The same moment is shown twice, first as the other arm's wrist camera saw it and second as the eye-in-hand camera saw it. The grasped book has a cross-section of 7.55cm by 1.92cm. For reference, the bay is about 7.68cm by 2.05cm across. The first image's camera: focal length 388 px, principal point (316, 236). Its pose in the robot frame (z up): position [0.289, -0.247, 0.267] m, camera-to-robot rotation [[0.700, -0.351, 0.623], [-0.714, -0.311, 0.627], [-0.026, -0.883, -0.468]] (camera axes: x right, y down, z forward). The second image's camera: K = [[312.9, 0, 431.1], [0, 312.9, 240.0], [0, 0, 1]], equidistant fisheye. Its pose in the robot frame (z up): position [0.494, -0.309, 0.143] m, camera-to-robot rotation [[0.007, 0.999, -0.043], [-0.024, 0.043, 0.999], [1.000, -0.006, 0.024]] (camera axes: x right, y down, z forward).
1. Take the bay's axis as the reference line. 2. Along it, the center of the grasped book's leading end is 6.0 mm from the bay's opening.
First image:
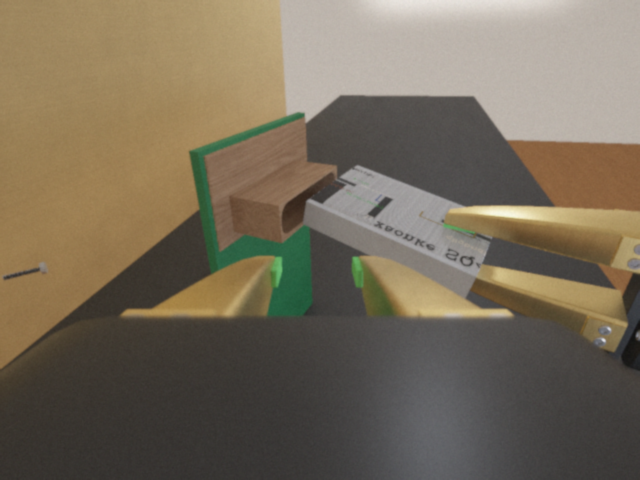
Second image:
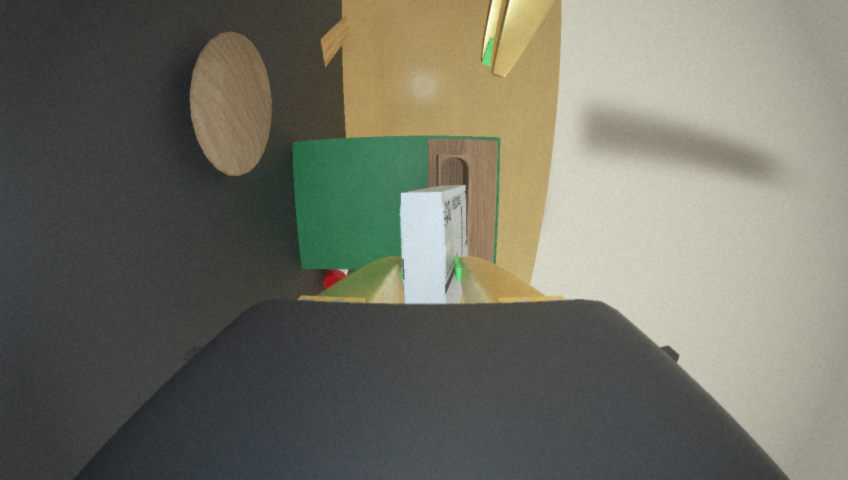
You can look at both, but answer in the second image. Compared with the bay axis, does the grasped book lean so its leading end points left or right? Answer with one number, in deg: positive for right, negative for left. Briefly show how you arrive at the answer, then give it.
Leading end at (454, 234)
50 mm back along its center line: (444, 249)
If it were straight, that would be at (462, 254)
The difference has a component of 18.0 px left
At about 1.63 px/mm, that's 18.0 / 1.63 = 11.0 mm
Its back end leans asin(11.0 / 50) = 13° that way, so its leading end points right
Answer: +13
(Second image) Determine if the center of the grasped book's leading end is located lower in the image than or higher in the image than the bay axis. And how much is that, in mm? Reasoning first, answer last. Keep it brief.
Leading end at (454, 234), bay at (454, 207)
Gap along the axis ≈ 6.0 mm
Pushed straight in, it lands at (453, 233)
Its miss has a component of 25.4 px down in the image
Scale that way ≈ 1.27 px/mm
Offset = 25.4 / 1.27 = 20.0 mm
Answer: Lower, 20.0 mm
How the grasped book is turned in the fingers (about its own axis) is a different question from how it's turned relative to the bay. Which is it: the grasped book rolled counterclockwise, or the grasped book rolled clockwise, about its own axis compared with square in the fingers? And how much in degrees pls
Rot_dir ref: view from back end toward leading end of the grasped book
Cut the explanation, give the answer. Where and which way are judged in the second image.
Counterclockwise, 2°
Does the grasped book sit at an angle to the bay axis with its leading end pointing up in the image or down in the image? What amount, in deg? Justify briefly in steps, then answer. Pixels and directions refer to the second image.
Leading end at (454, 234)
50 mm back along its center line: (444, 249)
If it were straight, that would be at (462, 254)
The difference has a component of 4.1 px up in the image
At about 1.57 px/mm, that's 4.1 / 1.57 = 2.6 mm
Its back end leans asin(2.6 / 50) = 3° that way, so its leading end points down in the image
Answer: Down, 3°
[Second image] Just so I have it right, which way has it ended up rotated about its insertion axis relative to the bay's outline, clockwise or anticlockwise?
Anticlockwise
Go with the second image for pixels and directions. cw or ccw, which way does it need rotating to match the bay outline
cw
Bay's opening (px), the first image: (312, 200)
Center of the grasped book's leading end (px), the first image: (332, 191)
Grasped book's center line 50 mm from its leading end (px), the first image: (397, 219)
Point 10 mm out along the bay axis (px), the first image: (325, 203)
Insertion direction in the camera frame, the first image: [-0.89, -0.19, 0.41]
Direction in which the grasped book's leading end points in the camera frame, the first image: [-0.85, -0.40, 0.34]
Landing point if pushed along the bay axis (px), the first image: (325, 190)
